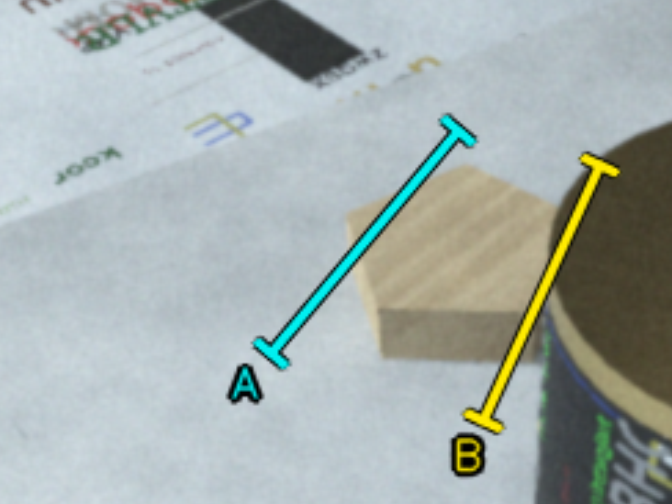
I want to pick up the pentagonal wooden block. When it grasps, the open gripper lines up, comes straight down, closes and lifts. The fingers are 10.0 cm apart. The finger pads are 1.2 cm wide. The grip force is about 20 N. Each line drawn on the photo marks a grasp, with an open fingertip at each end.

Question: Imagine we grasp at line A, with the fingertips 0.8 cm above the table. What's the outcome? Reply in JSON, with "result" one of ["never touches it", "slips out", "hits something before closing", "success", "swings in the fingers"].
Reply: {"result": "slips out"}
